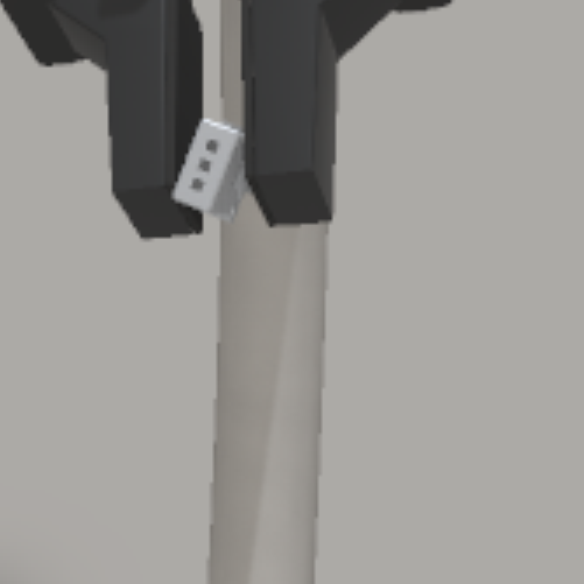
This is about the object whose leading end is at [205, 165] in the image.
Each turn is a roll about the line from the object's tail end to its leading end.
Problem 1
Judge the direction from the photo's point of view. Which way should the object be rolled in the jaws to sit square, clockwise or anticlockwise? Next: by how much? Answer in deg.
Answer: 28° anticlockwise

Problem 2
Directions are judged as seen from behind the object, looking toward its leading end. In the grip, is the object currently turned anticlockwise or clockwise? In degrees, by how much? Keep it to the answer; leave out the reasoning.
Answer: 28° anticlockwise

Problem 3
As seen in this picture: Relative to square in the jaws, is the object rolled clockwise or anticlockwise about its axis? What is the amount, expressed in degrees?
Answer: 28° clockwise

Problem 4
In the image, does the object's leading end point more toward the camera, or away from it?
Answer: Toward

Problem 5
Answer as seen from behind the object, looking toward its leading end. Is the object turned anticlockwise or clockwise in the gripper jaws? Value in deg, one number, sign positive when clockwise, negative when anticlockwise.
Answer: -28
